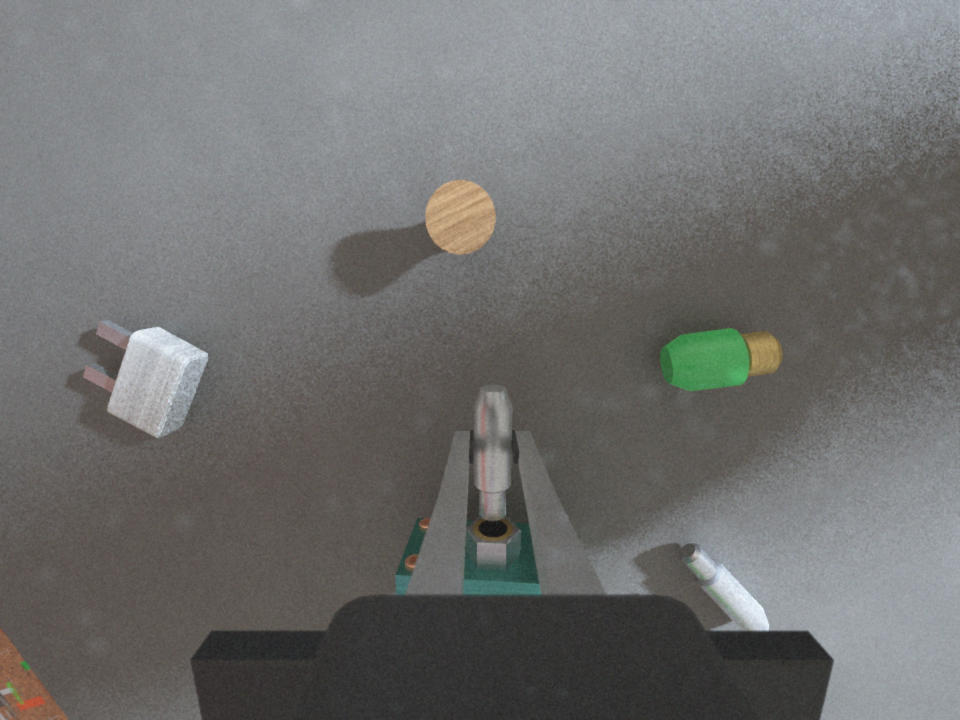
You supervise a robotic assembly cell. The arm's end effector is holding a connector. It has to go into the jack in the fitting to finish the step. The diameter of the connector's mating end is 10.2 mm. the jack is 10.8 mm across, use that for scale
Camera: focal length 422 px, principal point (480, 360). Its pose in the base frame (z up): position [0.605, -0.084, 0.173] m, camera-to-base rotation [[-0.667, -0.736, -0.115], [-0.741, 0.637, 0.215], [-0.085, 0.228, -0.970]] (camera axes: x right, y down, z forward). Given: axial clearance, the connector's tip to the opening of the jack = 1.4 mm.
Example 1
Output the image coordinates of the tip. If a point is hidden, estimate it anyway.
(492, 516)
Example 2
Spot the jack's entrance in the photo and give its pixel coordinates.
(493, 528)
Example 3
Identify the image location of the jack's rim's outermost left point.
(478, 528)
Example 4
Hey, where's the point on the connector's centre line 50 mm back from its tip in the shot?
(493, 389)
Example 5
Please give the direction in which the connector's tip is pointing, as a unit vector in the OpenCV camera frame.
[0.00, 0.97, 0.23]
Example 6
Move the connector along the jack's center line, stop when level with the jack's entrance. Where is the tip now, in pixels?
(492, 519)
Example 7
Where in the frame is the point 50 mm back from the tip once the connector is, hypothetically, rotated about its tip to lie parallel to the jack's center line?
(493, 389)
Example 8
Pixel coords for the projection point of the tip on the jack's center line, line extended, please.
(493, 525)
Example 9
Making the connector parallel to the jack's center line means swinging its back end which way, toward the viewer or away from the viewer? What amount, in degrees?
0°
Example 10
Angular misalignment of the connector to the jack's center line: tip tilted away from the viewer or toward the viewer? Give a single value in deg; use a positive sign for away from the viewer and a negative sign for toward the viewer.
0
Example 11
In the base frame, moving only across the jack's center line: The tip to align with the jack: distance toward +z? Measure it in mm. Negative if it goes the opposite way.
5
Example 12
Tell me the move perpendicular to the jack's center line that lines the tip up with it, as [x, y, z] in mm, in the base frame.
[-0.4, -0.4, 5.4]
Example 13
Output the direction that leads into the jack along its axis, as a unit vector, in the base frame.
[-0.74, 0.67, 0.00]
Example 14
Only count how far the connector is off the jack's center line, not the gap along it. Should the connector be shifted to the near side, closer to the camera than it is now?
Yes
